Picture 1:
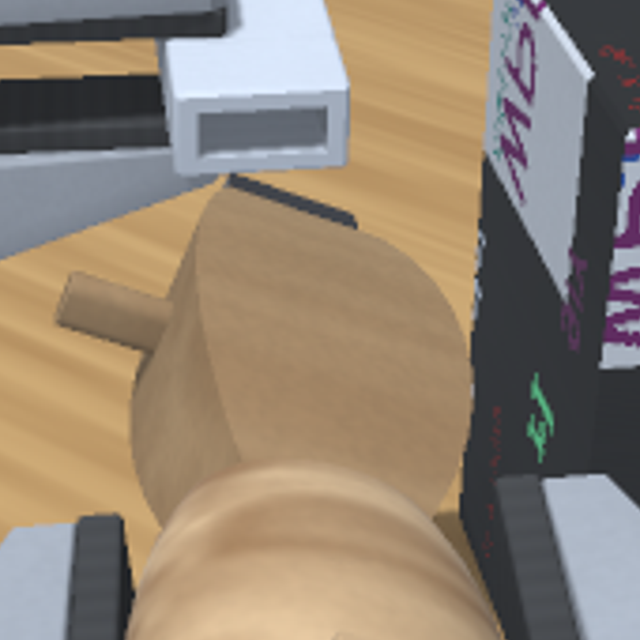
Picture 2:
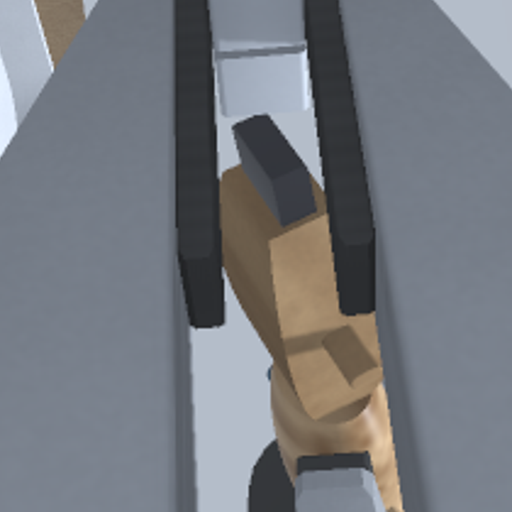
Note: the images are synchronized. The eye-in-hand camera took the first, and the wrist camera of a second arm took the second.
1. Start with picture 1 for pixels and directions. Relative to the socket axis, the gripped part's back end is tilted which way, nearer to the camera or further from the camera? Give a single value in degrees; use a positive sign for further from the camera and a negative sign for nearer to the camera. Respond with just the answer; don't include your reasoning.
-6.8
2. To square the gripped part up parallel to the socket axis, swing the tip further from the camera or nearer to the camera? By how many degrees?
Nearer, 6.8°
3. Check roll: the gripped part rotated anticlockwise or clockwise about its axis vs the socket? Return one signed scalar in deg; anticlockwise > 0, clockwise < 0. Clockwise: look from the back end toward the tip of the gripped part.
-21.9
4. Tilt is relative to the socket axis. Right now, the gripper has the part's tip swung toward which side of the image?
Right
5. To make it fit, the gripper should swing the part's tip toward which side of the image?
Left
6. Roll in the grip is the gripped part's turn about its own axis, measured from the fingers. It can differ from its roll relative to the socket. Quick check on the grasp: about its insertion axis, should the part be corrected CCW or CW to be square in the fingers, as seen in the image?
CCW
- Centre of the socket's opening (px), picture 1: (262, 132)
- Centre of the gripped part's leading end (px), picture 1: (282, 213)
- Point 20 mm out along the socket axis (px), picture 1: (299, 295)
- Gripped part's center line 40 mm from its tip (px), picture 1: (316, 584)
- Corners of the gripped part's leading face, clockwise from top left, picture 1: (231, 172), (351, 213), (331, 254), (212, 215)
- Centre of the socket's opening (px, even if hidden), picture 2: (260, 63)
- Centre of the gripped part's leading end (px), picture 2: (268, 144)
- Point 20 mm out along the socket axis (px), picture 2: (273, 208)
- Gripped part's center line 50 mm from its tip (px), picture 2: (338, 437)
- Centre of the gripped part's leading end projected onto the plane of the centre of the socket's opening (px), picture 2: (261, 62)
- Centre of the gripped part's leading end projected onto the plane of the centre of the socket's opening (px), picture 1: (263, 132)
